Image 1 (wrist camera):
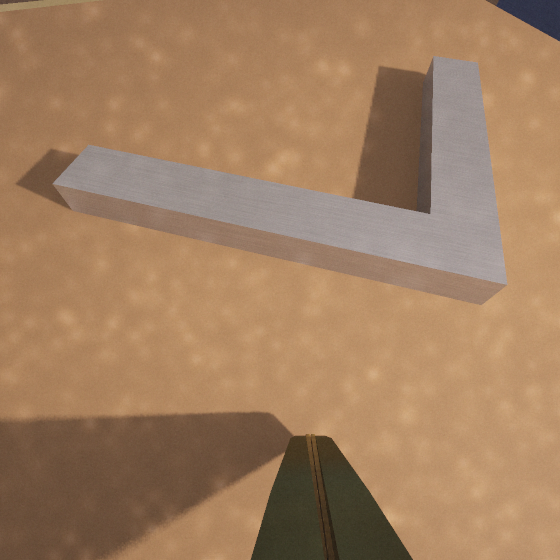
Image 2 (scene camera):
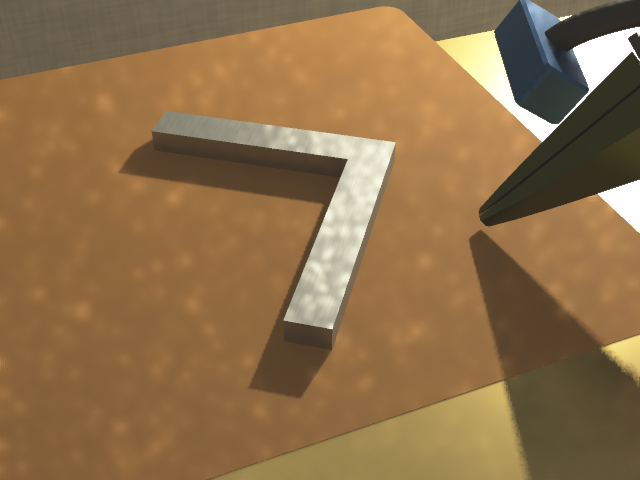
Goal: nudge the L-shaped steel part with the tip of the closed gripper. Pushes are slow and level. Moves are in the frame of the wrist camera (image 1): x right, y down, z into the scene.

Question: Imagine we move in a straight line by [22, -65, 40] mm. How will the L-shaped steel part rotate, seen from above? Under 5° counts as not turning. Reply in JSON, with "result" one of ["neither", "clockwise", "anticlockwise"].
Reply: {"result": "neither"}

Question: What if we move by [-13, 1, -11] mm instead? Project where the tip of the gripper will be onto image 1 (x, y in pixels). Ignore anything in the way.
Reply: [257, 470]

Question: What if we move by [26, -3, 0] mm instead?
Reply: [411, 429]

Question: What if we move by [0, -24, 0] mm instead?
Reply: [309, 348]
